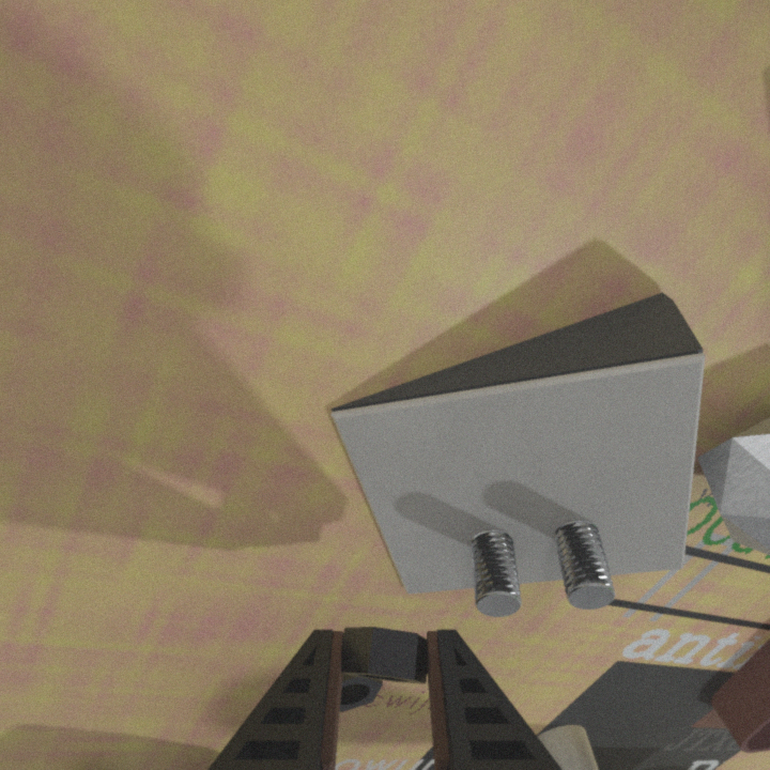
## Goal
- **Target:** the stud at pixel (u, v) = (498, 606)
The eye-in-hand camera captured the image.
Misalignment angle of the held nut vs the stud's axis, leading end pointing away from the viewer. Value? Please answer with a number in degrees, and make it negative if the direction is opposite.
-20

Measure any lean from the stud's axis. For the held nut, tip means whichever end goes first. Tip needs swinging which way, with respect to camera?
Away from the camera.
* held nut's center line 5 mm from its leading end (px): (384, 659)
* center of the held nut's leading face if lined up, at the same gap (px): (500, 629)

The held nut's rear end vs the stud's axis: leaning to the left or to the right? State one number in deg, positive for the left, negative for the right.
5

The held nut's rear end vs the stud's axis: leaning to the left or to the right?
left
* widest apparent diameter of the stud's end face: 46 px
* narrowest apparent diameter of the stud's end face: 24 px
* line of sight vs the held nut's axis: 83°
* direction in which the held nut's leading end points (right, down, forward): [0.11, -0.87, 0.49]
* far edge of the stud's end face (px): (497, 617)
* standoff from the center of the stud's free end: 5 mm

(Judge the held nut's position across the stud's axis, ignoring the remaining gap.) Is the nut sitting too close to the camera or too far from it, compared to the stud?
Too far

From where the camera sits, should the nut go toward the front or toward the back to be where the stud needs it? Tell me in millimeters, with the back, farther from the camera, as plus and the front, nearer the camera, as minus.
-2 mm
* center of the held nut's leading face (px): (387, 633)

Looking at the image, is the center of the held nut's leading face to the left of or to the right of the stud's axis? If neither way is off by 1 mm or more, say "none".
left

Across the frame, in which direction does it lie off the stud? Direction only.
left
